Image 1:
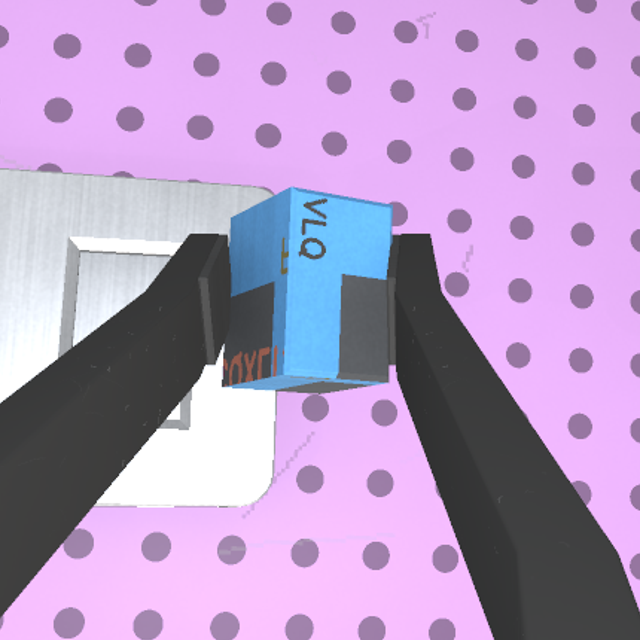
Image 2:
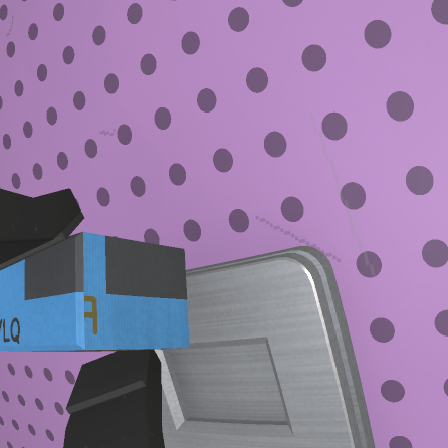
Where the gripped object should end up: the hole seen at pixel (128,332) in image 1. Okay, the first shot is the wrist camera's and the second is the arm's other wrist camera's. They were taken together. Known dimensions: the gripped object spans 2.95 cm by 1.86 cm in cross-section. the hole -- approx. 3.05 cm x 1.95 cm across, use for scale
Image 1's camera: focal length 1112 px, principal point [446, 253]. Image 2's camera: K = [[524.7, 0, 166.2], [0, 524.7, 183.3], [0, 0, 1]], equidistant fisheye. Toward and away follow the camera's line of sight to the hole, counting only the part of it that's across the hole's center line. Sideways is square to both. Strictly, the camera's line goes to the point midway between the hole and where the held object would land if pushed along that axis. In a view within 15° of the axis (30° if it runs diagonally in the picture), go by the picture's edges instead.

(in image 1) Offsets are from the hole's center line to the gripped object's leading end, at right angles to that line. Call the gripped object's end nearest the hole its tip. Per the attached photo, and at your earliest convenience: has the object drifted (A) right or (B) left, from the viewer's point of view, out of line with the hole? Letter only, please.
A

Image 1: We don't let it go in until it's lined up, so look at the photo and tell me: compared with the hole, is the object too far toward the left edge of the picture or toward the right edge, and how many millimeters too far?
Toward the right edge, 24.8 mm

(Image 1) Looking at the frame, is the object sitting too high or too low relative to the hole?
Too high

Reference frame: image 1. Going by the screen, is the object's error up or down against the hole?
The error is up on the screen.

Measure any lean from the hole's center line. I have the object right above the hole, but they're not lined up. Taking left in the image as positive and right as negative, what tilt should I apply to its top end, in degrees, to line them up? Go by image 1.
20.2°

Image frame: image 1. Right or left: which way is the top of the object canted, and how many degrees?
Right, 20.2 degrees

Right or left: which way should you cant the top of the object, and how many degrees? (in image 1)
Left, 20.2 degrees
